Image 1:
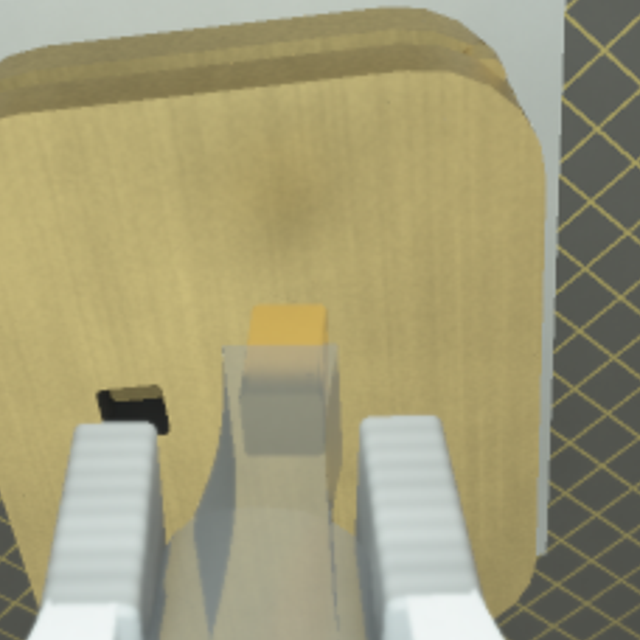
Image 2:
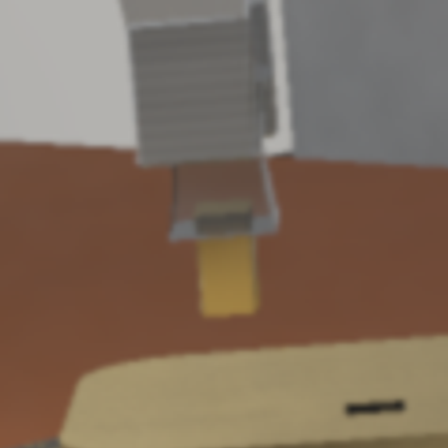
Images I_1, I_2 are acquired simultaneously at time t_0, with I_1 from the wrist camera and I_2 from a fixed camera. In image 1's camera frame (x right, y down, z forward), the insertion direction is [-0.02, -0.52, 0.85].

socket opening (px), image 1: [133, 412]
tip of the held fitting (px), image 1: [291, 332]
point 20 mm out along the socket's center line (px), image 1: [119, 530]
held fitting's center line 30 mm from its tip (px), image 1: [271, 544]
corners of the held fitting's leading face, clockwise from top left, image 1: [253, 304], [324, 303], [327, 359], [258, 360]
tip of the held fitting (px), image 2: [231, 307]
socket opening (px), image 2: [374, 407]
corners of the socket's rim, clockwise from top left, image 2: [343, 404], [404, 399], [406, 411], [344, 416]
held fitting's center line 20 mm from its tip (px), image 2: [220, 174]
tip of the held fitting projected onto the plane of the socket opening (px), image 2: [238, 388]
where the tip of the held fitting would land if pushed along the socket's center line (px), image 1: [286, 272]
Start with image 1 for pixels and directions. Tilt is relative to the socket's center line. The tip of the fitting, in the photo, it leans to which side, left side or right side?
right
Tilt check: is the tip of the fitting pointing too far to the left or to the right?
right
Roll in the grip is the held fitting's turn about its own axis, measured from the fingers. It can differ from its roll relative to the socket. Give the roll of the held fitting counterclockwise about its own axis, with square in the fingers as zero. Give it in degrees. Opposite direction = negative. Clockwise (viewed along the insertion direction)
3
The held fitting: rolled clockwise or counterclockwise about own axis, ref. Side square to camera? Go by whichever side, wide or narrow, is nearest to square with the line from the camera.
counterclockwise
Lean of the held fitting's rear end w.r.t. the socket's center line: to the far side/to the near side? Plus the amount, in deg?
far side, 1°
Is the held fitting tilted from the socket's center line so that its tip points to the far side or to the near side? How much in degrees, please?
near side, 1°
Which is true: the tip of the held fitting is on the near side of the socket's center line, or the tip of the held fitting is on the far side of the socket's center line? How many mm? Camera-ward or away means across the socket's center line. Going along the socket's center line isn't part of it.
near side, 23 mm
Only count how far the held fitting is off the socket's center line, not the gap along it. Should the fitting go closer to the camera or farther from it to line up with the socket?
Farther
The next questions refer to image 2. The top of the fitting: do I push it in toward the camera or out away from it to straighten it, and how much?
Out away from the camera, 6 degrees
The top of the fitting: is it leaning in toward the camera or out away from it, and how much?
In toward the camera, 6 degrees
